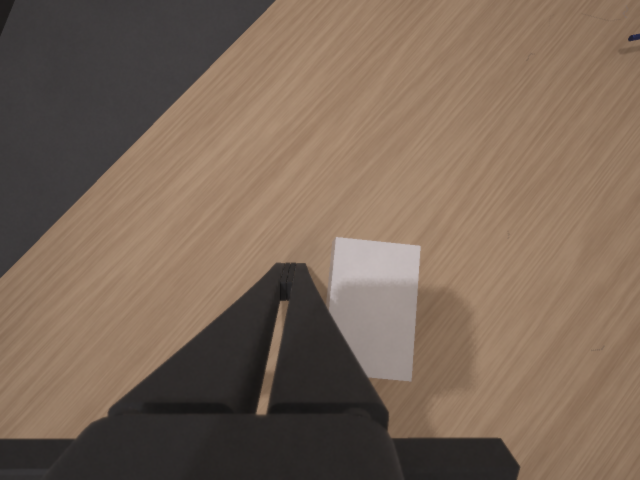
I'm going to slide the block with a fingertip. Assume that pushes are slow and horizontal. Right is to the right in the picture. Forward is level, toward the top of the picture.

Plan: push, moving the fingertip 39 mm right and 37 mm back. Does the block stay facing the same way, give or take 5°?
No
